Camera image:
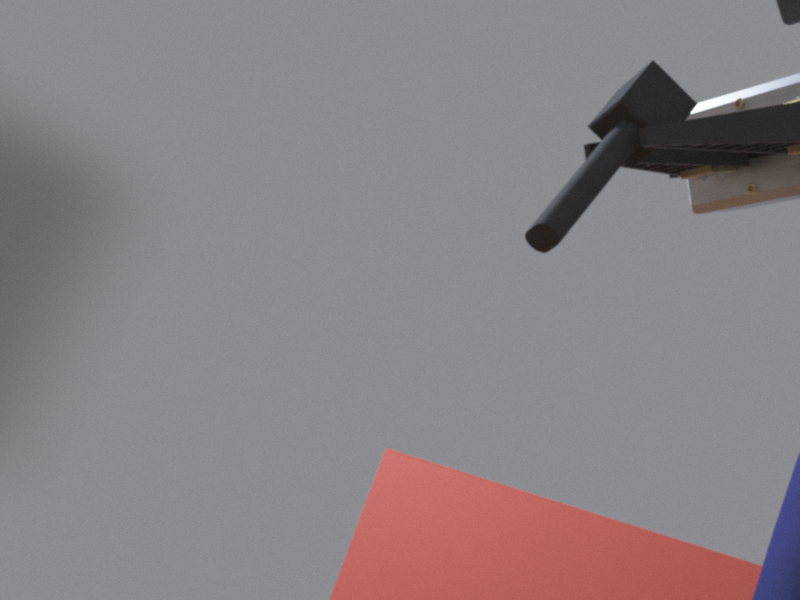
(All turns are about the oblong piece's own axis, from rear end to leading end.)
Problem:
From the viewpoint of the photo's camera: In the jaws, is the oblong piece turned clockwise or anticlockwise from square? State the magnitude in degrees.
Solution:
Anticlockwise, 17 degrees
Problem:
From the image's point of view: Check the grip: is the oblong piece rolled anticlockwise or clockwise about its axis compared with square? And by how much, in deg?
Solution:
Anticlockwise, 17 degrees
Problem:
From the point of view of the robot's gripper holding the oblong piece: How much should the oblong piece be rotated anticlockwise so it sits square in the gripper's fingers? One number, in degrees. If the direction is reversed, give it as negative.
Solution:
17
